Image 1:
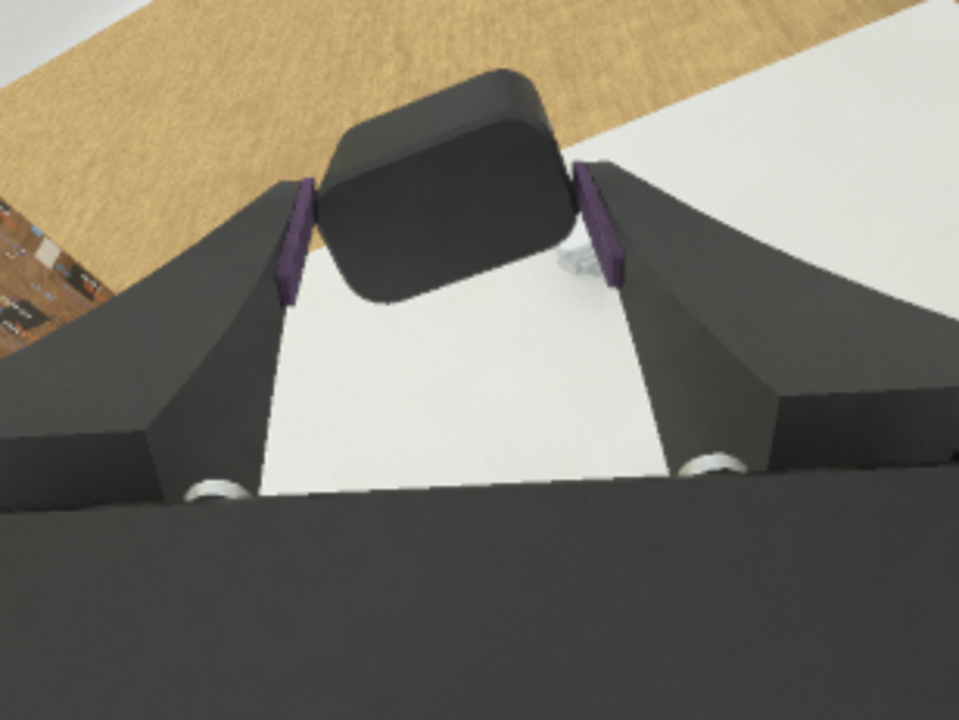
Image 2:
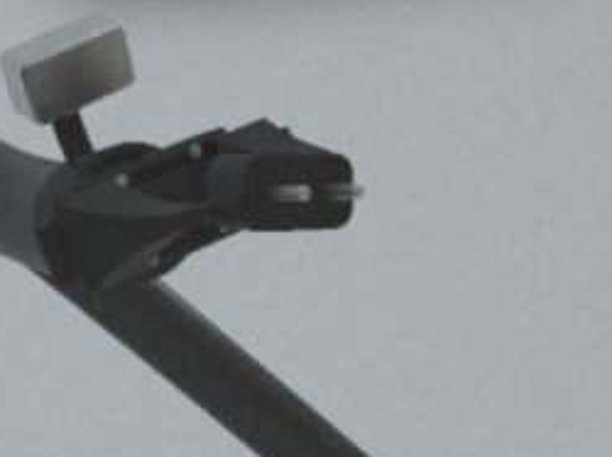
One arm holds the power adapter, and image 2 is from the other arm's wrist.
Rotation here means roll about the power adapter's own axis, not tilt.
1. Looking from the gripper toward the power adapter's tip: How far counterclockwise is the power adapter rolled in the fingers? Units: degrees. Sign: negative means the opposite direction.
19
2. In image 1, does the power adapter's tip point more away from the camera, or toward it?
away
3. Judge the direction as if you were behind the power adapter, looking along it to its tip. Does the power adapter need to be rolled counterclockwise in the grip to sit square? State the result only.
no
